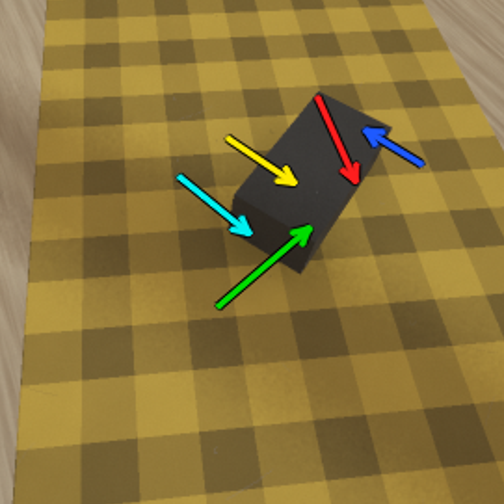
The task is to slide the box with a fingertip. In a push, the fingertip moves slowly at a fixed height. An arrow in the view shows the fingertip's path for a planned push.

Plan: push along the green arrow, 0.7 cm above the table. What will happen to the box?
It slides, and turns counterclockwise by about 15° (seen from above).
